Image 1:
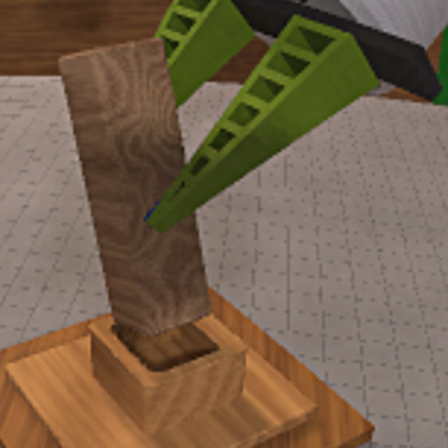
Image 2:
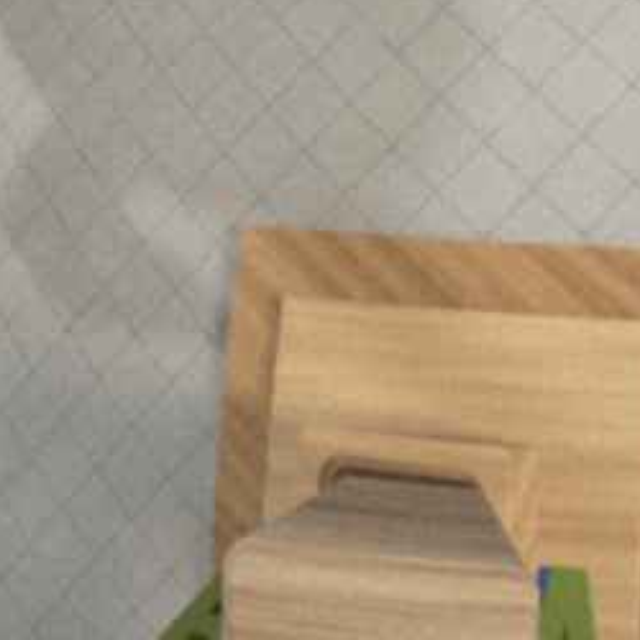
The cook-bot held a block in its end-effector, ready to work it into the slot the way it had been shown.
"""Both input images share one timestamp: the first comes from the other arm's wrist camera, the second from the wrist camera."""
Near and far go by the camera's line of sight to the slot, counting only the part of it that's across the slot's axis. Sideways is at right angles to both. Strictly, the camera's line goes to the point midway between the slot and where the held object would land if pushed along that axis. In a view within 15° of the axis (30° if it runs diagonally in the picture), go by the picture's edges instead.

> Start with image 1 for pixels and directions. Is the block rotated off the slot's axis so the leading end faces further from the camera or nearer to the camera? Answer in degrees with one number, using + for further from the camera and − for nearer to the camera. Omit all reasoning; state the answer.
-15.5
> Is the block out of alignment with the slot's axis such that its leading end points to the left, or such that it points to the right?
right
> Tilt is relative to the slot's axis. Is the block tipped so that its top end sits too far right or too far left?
left
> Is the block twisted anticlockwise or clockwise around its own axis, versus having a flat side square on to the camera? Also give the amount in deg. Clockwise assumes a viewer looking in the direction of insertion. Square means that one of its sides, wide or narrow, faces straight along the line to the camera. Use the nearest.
anticlockwise, 27.7 degrees
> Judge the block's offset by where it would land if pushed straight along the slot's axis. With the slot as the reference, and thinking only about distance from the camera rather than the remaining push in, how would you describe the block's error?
Further from the camera than the target
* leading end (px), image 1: (162, 318)
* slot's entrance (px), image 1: (167, 335)
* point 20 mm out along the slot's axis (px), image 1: (168, 283)
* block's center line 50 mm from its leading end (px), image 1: (133, 168)
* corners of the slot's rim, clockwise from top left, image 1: (112, 327), (178, 304), (222, 344), (154, 370)
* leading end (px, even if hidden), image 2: (409, 557)
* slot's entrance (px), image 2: (394, 547)
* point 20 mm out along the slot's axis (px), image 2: (346, 560)
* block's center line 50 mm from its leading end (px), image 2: (396, 615)
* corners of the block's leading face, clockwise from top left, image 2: (343, 480), (484, 495), (477, 630), (336, 616)
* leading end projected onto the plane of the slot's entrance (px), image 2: (418, 554)
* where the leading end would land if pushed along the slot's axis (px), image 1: (161, 328)
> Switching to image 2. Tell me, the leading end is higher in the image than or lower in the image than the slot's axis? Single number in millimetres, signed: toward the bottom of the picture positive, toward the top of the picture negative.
2.2
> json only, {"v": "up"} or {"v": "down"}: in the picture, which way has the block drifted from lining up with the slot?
{"v": "down"}
